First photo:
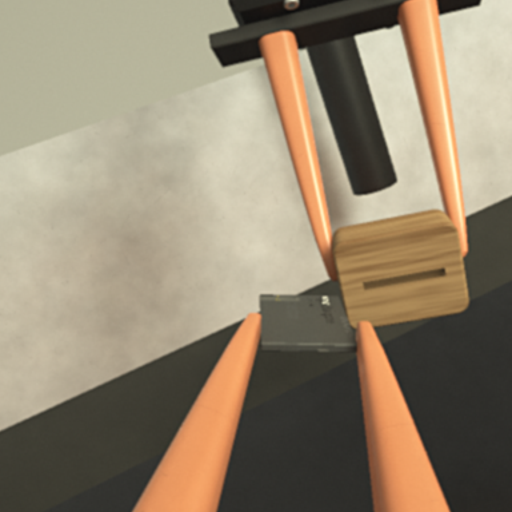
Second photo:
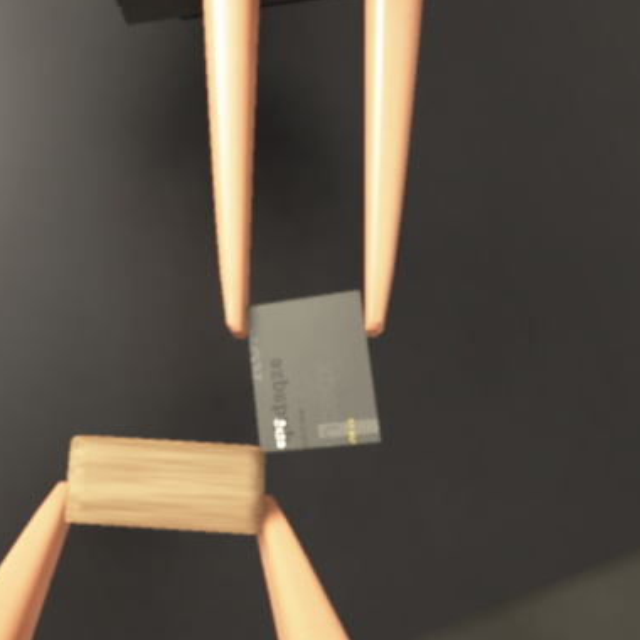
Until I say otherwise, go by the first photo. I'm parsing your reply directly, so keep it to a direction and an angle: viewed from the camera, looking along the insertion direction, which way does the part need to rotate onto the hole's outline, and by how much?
counterclockwise 16°
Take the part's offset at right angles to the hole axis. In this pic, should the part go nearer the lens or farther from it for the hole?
Nearer
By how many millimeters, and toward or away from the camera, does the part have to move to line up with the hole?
2.0 mm toward the camera.
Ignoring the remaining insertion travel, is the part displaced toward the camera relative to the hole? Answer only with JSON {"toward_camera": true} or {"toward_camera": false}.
{"toward_camera": false}
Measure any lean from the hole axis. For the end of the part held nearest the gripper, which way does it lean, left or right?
right
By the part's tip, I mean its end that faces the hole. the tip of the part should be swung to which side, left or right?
right
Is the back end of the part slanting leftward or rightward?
It slants rightward.
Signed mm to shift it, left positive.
-32.0 mm
